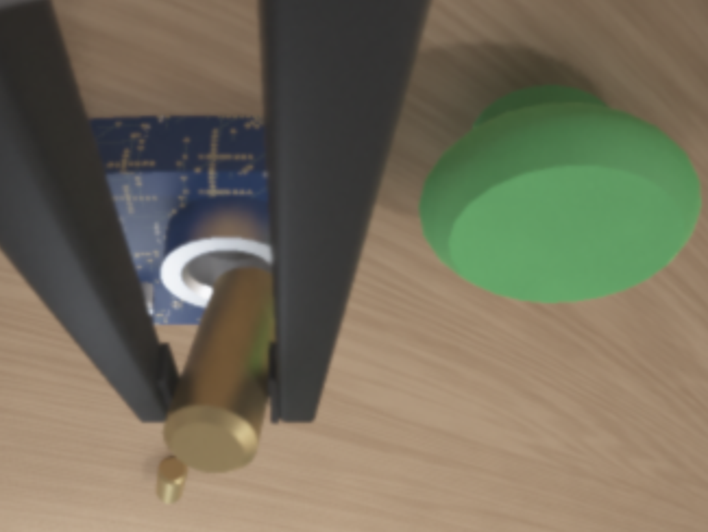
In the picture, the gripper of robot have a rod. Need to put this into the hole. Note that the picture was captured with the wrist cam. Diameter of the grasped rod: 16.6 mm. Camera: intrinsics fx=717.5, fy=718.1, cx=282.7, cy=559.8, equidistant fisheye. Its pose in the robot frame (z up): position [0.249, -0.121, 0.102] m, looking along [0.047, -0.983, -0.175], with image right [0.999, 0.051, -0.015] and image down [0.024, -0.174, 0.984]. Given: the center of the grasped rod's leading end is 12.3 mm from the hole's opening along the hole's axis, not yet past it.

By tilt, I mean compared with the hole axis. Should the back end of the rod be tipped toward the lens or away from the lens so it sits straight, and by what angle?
Away from the lens, 23°

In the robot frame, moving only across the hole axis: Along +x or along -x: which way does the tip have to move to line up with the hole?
-x

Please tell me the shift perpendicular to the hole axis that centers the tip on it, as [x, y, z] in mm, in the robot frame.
[-5.5, -12.6, 0.0]

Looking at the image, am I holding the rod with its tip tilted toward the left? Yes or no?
No

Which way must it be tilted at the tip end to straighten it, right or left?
left

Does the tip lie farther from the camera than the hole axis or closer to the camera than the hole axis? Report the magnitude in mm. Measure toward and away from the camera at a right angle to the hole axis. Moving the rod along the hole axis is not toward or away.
13 mm closer

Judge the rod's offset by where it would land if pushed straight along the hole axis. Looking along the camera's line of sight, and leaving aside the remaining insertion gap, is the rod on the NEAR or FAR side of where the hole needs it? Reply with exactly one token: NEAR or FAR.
NEAR

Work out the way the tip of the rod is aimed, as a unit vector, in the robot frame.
[0.14, -0.39, -0.91]

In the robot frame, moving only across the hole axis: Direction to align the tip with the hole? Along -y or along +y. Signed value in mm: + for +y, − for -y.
-13

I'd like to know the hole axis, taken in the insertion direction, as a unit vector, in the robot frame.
[0.00, 0.00, -1.00]
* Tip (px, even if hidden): [251, 293]
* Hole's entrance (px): [229, 276]
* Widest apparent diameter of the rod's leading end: 59 px
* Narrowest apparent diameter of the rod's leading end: 47 px
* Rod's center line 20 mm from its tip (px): [234, 352]
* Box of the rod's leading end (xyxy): [222, 269, 280, 317]
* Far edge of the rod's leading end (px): [248, 316]
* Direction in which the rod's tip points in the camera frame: [0.13, -0.82, 0.55]
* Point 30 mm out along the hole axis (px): [223, 391]
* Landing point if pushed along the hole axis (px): [253, 247]
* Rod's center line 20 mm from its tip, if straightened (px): [248, 378]
